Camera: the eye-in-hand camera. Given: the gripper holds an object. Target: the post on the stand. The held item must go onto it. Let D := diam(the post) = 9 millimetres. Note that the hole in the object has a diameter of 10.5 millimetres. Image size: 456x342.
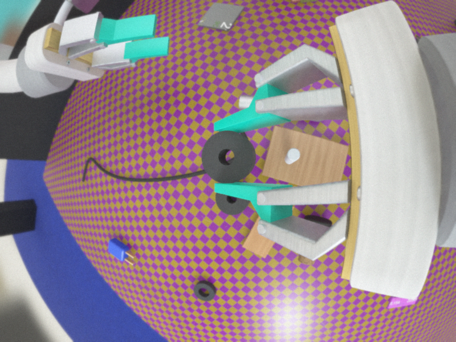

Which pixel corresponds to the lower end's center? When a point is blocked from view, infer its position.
[232, 157]
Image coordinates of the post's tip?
[293, 154]
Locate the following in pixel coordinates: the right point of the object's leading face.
[256, 156]
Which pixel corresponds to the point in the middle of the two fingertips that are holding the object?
[225, 157]
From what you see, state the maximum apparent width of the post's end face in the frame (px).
11
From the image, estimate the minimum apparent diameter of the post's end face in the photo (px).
11
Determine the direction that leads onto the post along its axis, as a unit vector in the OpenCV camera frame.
[0.25, 0.01, 0.97]
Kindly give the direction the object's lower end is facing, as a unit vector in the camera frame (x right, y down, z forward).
[0.25, -0.06, 0.97]
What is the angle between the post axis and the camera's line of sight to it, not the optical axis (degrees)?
7
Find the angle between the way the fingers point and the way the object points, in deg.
53
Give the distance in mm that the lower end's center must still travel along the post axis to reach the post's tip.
Can't tell exactly when looking along the axis: about 0 to 14 mm. A look from the side would settle it.
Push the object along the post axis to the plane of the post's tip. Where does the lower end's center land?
[233, 157]
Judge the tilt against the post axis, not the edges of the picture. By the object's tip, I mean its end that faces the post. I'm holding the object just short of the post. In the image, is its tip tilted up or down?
Up
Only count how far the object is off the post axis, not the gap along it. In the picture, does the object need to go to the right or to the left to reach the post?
It needs to go to the right.
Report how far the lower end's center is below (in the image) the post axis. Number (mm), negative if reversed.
1.7
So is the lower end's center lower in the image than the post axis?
Yes
